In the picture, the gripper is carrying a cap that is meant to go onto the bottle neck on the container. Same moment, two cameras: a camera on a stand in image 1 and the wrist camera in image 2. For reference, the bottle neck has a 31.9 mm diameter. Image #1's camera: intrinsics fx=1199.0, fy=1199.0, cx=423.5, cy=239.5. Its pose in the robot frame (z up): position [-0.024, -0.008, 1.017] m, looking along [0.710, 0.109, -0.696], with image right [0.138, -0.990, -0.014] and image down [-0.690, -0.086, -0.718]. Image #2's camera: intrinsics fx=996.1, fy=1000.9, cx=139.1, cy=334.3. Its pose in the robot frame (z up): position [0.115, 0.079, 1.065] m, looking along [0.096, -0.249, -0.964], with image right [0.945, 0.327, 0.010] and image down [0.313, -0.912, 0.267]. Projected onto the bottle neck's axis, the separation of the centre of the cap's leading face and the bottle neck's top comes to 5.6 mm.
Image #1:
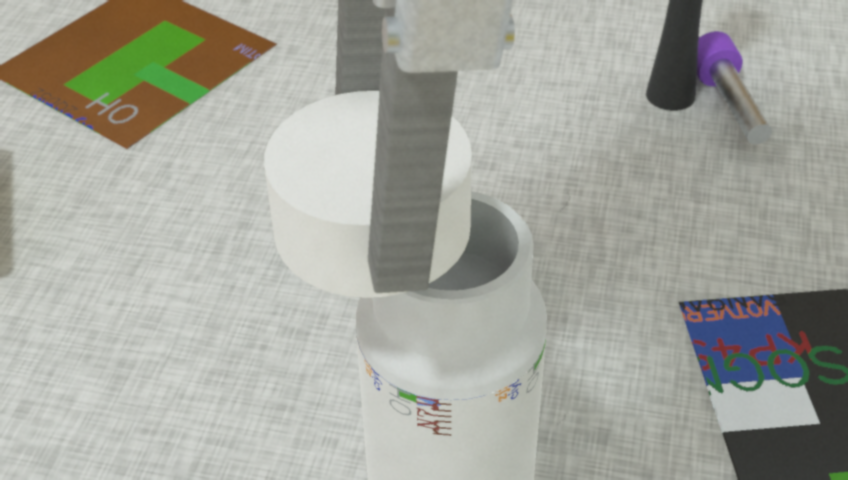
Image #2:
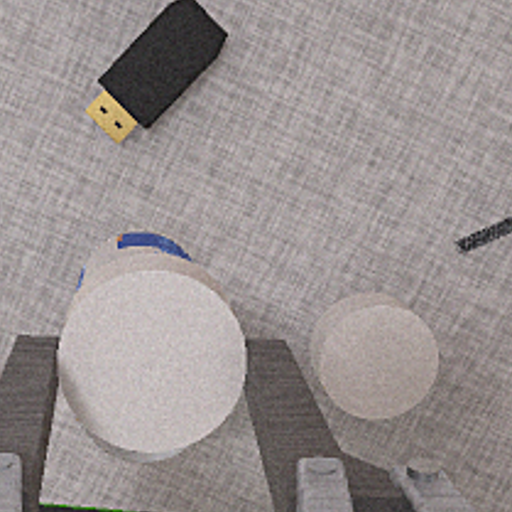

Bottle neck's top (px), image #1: (451, 241)
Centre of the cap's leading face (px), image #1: (372, 227)
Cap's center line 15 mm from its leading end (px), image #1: (368, 167)
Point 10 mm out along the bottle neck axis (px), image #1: (451, 203)
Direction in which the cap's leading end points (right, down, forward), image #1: [0.01, 0.72, 0.70]
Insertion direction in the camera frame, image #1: [0.01, 0.72, 0.70]
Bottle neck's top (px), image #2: (143, 396)
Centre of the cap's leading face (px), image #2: (150, 338)
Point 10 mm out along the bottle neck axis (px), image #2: (144, 412)
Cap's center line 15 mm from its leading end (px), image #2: (151, 358)
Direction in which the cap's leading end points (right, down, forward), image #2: [-0.01, -0.27, 0.96]
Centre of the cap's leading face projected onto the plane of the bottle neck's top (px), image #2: (149, 331)
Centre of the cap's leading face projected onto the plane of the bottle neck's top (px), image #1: (373, 248)
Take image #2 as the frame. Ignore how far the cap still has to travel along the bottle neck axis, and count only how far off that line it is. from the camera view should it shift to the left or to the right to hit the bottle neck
to the left
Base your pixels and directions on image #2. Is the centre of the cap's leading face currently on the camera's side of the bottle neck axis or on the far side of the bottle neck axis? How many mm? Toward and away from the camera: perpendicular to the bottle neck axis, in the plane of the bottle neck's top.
Camera's side, 14.9 mm
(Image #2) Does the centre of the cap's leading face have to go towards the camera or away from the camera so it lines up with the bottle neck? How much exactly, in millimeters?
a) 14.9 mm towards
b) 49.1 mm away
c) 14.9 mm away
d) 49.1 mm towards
c
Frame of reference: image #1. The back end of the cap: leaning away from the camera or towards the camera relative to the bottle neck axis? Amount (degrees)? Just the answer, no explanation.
0 deg
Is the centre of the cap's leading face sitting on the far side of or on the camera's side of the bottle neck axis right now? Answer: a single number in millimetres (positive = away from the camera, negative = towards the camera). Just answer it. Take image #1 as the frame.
-1.3
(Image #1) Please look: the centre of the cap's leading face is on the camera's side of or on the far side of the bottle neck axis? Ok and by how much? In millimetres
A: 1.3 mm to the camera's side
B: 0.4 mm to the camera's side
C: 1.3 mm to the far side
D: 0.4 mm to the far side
A
